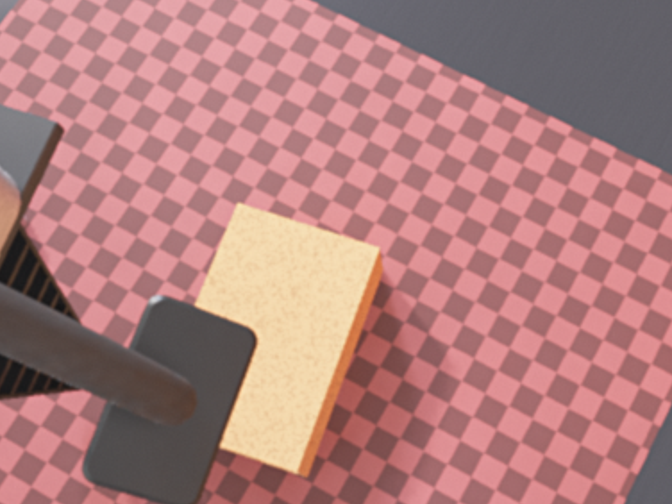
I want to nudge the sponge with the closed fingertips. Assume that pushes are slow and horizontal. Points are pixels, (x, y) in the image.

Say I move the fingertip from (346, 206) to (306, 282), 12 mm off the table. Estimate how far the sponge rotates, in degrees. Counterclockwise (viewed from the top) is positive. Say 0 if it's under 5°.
0

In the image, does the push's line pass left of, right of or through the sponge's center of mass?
Through it

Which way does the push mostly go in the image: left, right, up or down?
down
